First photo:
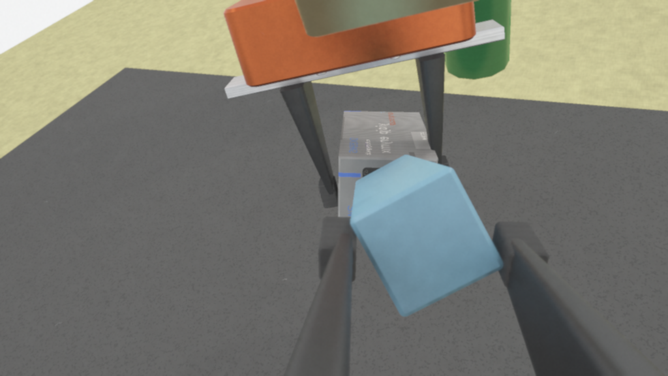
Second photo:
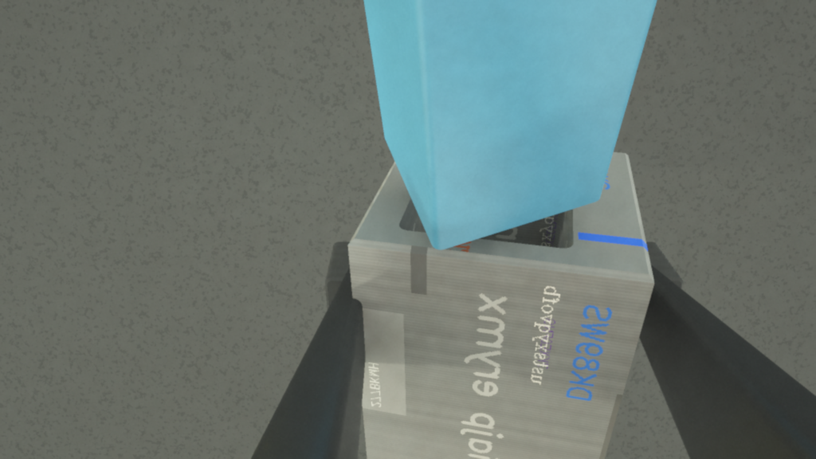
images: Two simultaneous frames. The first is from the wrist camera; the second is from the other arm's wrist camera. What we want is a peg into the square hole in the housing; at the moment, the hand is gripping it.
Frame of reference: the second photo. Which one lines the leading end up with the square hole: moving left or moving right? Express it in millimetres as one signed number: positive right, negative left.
1.5
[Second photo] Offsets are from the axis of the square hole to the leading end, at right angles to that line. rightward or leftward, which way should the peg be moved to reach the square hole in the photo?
rightward
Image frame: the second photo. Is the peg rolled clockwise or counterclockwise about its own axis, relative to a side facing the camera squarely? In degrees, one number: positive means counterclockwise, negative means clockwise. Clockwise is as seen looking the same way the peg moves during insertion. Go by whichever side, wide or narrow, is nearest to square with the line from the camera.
24
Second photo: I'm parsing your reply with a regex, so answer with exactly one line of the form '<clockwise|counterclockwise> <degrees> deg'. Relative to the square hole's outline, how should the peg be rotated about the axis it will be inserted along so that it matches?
clockwise 30 deg
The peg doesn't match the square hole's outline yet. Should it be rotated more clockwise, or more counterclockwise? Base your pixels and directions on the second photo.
It should be rotated more clockwise.
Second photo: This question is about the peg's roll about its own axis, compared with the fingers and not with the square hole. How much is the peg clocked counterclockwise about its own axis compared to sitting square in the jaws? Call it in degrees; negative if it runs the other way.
30
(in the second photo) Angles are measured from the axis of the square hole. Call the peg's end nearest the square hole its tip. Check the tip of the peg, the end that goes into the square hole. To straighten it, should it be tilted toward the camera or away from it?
Toward the camera
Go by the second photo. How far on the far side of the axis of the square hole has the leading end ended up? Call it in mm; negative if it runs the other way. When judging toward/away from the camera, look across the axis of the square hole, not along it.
-4.6
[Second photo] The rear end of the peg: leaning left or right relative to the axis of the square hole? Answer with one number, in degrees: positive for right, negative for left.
-1
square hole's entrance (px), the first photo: (390, 194)
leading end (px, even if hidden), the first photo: (394, 193)
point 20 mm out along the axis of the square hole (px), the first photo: (393, 213)
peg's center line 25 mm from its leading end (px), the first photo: (398, 199)
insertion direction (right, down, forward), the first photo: [0.05, -0.42, 0.90]
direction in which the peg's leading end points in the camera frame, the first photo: [0.06, -0.10, 0.99]
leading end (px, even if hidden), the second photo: (485, 168)
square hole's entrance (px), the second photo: (491, 195)
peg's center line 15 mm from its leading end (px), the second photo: (488, 101)
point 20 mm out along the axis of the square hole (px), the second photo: (499, 93)
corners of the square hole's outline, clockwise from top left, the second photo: (430, 155), (571, 167), (573, 249), (396, 229)
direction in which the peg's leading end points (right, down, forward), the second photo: [0.08, 0.61, 0.79]
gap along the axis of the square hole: 8.0 mm
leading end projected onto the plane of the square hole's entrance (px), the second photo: (482, 207)
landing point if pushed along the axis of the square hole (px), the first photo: (393, 186)
